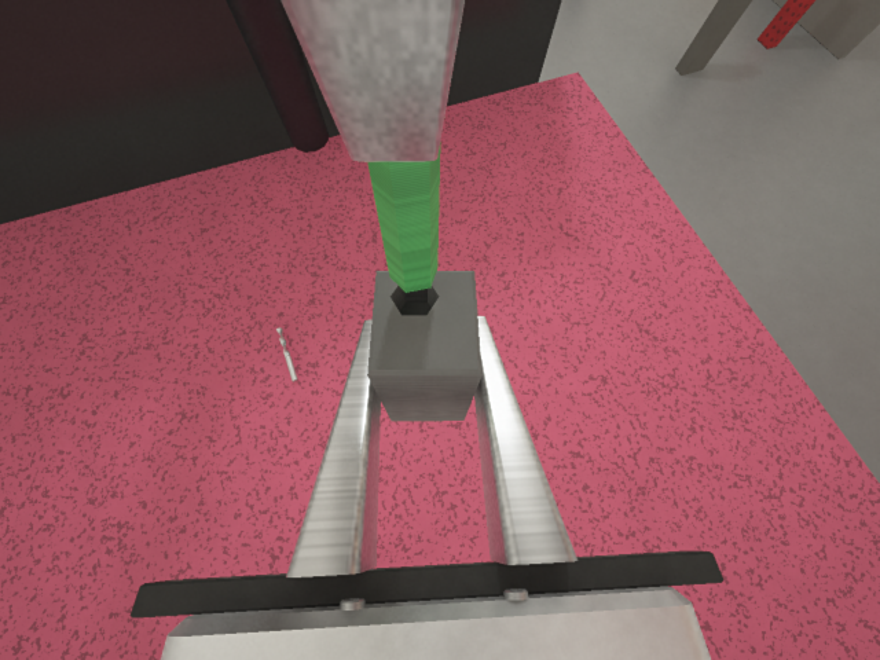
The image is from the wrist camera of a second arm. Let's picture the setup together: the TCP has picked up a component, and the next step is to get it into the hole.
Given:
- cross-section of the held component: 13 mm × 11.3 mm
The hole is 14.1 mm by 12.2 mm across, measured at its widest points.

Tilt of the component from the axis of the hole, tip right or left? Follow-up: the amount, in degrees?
0°
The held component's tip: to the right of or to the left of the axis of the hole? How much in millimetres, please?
Right, 0.4 mm
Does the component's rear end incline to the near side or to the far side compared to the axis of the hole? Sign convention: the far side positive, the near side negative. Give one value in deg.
0
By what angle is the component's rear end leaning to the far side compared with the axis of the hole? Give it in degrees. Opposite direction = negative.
0
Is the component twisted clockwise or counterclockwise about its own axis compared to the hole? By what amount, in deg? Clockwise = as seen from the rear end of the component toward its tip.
Counterclockwise, 13°
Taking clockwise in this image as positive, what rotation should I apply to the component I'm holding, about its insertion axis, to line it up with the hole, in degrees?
+13°
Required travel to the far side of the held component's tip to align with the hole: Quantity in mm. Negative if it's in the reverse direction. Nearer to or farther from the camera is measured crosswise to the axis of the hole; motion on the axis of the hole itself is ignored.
-1.9
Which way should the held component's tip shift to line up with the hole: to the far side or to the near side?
Near side
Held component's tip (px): (414, 273)
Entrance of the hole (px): (414, 296)
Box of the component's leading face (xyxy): [390, 255, 436, 292]
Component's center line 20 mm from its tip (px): (409, 218)
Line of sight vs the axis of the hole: 32°
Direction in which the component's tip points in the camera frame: [-0.01, 0.46, 0.89]
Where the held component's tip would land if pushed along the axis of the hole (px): (415, 290)
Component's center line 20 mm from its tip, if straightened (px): (409, 218)
